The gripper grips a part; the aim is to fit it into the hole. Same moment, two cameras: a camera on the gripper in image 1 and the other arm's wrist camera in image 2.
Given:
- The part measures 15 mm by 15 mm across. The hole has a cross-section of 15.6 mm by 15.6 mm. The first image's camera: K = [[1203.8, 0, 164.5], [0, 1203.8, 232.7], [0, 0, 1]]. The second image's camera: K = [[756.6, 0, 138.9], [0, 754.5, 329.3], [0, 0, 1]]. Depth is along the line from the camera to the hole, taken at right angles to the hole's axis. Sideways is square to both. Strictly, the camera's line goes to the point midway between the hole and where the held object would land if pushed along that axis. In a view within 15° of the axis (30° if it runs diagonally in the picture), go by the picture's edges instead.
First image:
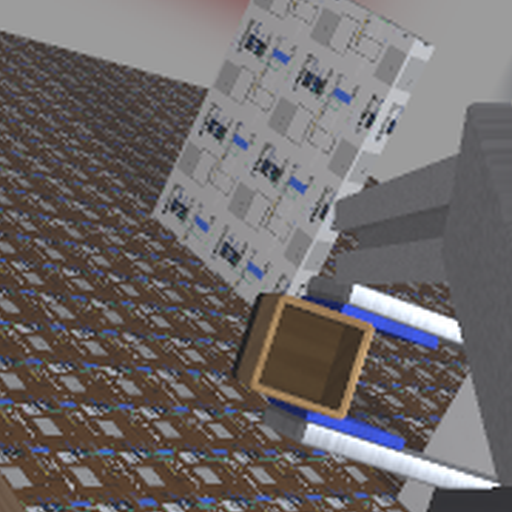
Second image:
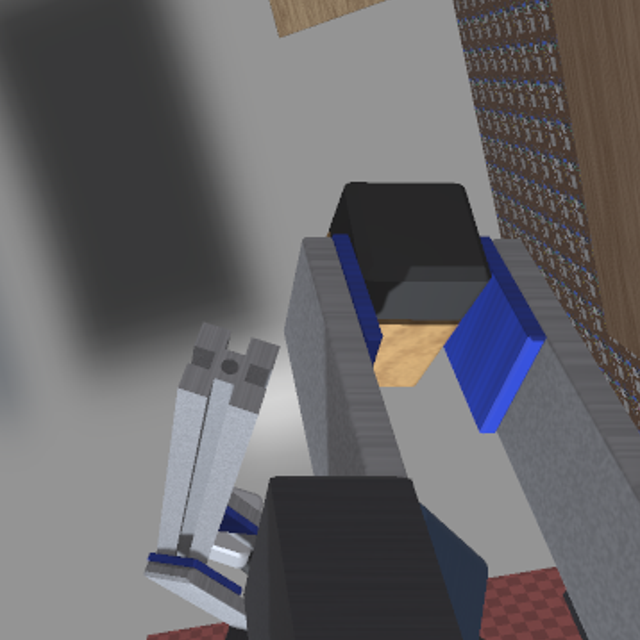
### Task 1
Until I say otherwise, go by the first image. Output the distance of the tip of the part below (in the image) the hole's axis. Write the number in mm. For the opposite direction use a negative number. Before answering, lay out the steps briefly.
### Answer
Tip at (375, 242), hole at (311, 357)
Gap along the axis ≈ 2.1 mm
Pushed straight in, it lands at (373, 242)
Its miss has a component of 114.5 px up in the image
Scale that way ≈ 5.51 px/mm
Offset = 114.5 / 5.51 = 20.8 mm
So: -20.8
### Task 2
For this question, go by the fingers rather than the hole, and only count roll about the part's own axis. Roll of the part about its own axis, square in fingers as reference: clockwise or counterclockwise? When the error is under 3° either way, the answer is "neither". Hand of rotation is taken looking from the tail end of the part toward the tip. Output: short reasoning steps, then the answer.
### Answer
Across its tip, its midline runs from (374, 200) to (377, 283)
Square in the fingers, that would run from (374, 200) to (377, 283)
So it's rolled about 0°
So: neither
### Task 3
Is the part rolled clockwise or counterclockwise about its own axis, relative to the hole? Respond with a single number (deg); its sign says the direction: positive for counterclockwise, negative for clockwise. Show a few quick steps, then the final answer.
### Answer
Across its tip, its midline runs from (374, 200) to (377, 283)
Matched to the hole, that would run from (388, 202) to (362, 281)
So it's rolled about 20° counterclockwise
So: 20
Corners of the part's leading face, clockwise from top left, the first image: (333, 201), (415, 199), (418, 282), (336, 284)
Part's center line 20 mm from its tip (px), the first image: (402, 237)
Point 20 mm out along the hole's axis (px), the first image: (332, 363)
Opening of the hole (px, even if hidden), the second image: (357, 342)
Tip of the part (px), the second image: (229, 366)
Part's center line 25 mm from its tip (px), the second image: (215, 424)
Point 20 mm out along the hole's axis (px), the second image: (332, 392)
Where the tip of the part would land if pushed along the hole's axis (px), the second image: (231, 360)
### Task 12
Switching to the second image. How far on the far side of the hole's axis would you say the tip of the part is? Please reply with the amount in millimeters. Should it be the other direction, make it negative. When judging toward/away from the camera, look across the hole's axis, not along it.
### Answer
-13.1
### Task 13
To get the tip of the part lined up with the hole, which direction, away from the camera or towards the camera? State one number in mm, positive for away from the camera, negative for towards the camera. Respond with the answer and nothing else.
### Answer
13.1
